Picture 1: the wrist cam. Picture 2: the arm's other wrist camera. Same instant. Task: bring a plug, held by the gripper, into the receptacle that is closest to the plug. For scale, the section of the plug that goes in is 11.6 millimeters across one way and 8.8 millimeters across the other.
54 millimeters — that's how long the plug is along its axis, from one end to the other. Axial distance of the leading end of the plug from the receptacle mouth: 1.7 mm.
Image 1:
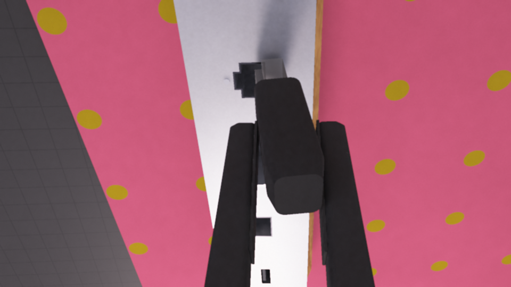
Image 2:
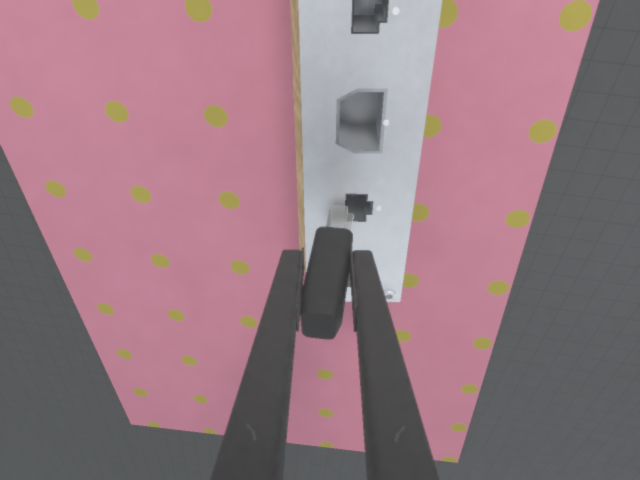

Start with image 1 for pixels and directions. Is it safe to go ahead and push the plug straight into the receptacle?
No. Tilt the plug's tail end 7° left, pivoting on its leading end. Shift the plug 6 mm left and 4 mm farther from the camera. Then guide it straight in.
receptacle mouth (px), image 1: (252, 80)
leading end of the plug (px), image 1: (272, 74)
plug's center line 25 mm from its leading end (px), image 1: (281, 119)
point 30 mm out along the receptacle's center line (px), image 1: (247, 136)
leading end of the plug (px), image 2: (339, 216)
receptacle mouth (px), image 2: (356, 208)
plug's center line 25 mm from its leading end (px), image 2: (330, 261)
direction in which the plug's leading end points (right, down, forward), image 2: [0.15, -0.65, 0.74]
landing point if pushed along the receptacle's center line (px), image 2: (339, 213)
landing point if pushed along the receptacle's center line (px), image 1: (272, 72)
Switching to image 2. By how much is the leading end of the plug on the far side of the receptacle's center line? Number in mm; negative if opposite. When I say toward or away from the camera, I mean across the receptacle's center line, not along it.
3
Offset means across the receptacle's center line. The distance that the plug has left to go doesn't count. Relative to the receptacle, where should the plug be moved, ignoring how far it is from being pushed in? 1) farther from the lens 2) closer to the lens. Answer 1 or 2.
2
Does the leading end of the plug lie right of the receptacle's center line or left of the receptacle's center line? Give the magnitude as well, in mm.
7 mm left
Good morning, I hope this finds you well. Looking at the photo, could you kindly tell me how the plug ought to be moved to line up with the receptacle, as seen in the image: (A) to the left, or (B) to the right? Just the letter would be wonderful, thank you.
B
